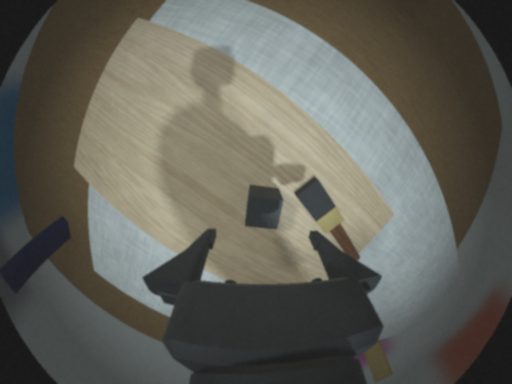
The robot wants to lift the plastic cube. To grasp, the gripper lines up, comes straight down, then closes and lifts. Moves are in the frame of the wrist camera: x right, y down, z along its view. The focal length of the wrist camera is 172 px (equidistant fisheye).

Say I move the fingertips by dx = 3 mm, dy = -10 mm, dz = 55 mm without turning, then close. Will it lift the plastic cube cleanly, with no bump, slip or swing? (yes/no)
yes
